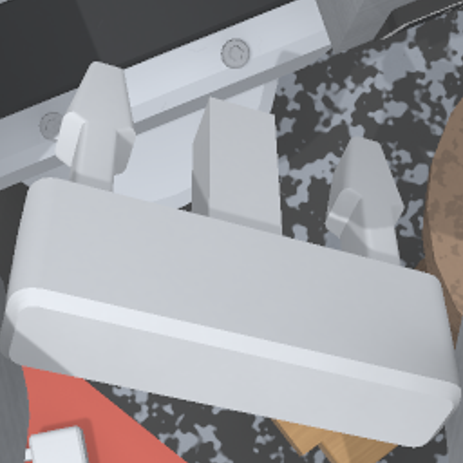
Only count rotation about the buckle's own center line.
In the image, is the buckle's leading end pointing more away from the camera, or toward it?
away
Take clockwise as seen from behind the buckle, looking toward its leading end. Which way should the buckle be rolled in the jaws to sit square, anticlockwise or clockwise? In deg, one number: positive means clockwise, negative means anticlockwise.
-18.8
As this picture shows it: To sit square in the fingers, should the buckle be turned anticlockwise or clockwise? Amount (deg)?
18.8° anticlockwise
